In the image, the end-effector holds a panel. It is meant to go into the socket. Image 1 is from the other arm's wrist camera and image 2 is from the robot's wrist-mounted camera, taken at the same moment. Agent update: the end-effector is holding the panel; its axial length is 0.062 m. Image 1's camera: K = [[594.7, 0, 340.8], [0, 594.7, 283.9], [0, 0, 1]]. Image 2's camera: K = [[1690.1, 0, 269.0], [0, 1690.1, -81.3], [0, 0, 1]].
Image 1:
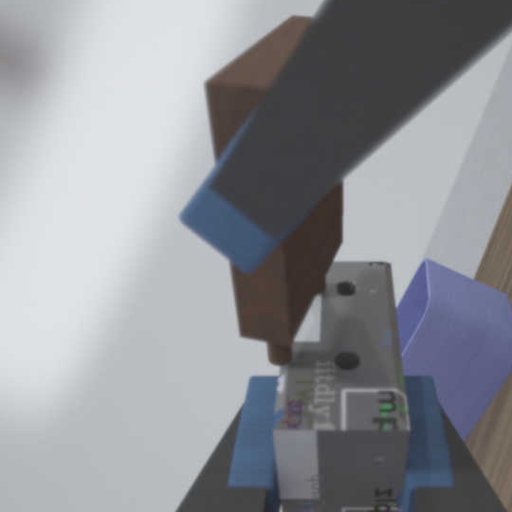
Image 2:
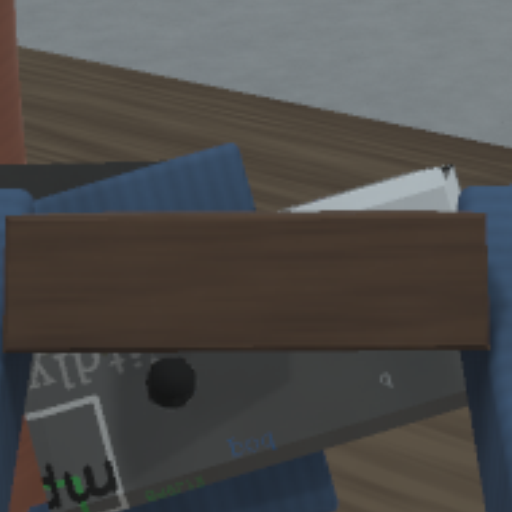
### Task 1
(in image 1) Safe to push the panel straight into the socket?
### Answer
No. Roll the panel 16 degrees counterclockwise, as seen from its back end. Shift the panel 1.10 cm right. Then slide it straight in.
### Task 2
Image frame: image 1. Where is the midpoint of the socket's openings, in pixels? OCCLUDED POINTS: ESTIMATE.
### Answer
(346, 321)
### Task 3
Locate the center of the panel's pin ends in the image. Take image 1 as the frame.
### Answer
(299, 322)
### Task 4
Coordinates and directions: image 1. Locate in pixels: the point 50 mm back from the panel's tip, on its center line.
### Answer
(286, 113)
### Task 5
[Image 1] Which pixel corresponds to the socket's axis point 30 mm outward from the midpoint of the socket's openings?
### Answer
(347, 209)
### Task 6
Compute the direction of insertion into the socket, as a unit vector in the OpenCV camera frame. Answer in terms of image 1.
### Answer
[0.00, 0.79, 0.62]
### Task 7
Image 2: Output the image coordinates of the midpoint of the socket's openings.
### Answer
(276, 351)
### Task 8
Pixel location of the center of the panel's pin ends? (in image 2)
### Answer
(246, 257)
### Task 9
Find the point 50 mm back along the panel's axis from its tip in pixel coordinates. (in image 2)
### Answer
(246, 276)
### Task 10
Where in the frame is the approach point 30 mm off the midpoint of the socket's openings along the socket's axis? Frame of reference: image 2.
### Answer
(281, 378)
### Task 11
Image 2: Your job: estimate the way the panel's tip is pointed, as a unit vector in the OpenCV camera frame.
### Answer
[-0.01, 0.17, 0.99]
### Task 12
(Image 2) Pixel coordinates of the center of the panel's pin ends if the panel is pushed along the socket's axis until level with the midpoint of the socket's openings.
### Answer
(246, 257)
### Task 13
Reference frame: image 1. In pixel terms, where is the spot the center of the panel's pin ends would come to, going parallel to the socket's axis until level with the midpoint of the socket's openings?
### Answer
(299, 322)
